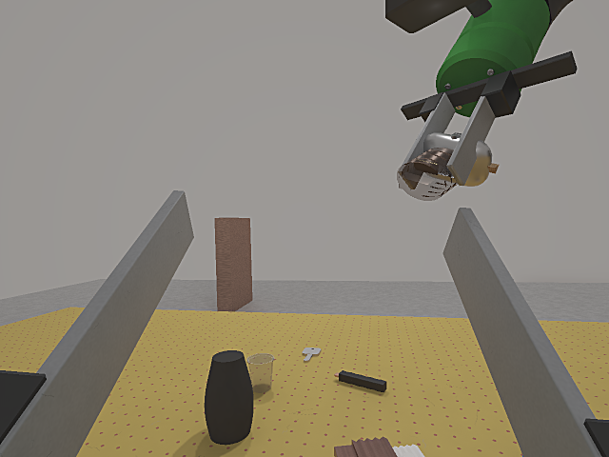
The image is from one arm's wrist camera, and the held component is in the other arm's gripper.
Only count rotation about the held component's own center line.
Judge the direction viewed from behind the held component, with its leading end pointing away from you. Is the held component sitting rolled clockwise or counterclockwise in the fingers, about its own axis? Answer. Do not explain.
Counterclockwise
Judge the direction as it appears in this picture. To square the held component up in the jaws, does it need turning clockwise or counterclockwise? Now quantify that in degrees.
Counterclockwise, 21°
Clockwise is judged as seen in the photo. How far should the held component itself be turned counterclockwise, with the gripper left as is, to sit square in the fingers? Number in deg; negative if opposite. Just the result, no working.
21
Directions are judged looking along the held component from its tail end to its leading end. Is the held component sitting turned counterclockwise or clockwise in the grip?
Counterclockwise
